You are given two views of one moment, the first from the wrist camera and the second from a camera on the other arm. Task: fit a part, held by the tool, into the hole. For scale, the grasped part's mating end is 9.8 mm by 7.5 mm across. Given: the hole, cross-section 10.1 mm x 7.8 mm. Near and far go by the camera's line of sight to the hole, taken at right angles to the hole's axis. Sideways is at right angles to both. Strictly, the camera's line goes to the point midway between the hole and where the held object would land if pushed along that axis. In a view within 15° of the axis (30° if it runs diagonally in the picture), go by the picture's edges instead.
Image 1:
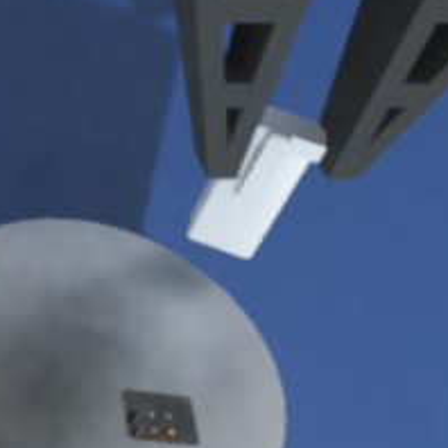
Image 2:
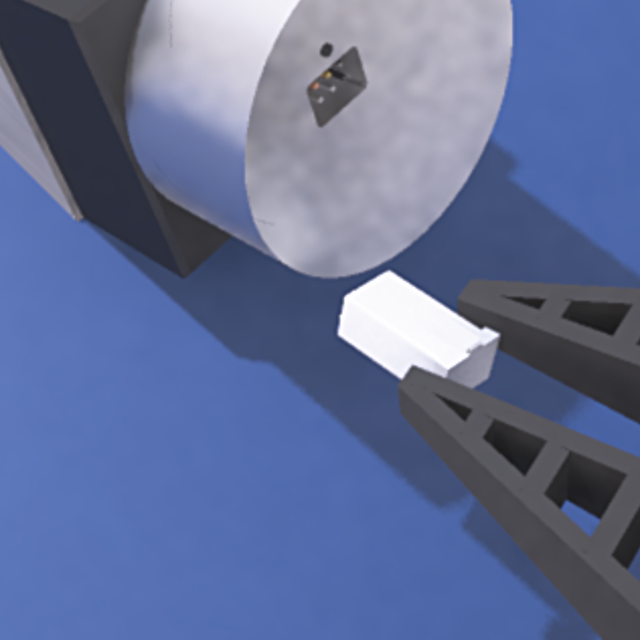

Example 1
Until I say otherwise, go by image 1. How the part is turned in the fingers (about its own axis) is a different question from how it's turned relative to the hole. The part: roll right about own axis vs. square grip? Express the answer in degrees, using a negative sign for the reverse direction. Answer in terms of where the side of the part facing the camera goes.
-20.5
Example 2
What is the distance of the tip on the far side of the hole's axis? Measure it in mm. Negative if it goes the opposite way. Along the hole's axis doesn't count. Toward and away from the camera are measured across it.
30.8
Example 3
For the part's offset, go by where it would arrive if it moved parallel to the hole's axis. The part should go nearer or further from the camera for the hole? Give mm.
Nearer, 30.8 mm.
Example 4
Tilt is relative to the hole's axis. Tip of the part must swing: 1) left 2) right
1
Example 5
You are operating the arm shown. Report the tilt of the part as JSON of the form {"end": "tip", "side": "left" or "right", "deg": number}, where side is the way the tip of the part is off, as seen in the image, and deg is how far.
{"end": "tip", "side": "right", "deg": 5.9}
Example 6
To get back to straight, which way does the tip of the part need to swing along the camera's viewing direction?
Away from the camera
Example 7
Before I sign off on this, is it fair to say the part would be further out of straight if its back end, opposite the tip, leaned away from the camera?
Yes
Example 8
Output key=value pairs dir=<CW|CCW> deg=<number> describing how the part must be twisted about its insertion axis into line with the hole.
dir=CCW deg=21.1
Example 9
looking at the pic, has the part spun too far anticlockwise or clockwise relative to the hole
clockwise
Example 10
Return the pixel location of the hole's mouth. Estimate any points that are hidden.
[160, 417]
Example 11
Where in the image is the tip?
[219, 237]
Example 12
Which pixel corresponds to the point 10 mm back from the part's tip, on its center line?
[253, 176]
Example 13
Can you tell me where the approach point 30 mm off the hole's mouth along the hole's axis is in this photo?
[296, 259]
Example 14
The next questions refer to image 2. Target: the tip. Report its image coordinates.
[363, 302]
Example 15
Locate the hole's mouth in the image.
[337, 87]
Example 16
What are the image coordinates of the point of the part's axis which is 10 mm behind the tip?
[420, 340]
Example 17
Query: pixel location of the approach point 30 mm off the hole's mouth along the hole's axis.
[525, 163]
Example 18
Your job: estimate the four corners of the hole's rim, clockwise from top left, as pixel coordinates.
[304, 88], [355, 43], [368, 86], [319, 130]
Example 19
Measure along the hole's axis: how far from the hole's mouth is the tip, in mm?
5.8 mm
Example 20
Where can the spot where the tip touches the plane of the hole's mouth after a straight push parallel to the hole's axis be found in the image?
[332, 285]
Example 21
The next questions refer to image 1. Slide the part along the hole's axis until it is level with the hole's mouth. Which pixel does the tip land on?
[200, 263]
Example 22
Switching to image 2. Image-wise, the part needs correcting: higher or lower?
Higher
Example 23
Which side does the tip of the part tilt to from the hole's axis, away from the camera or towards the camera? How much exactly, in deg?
8.6° towards
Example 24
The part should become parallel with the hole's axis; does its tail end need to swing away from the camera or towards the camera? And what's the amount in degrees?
8.6° towards
